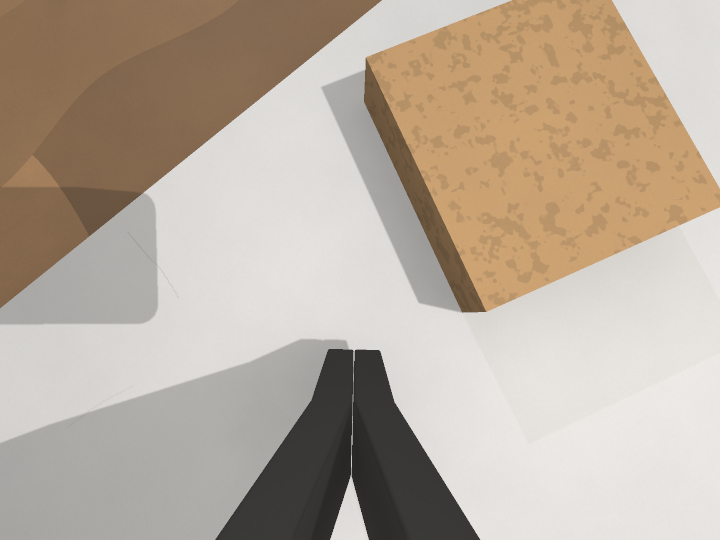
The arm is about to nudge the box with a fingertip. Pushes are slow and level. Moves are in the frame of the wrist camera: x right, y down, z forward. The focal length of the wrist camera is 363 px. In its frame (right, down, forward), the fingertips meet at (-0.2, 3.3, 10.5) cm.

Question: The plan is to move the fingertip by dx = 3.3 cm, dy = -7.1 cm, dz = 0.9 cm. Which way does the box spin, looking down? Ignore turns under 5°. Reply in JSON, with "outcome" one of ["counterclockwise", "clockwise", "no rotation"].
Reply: {"outcome": "clockwise"}
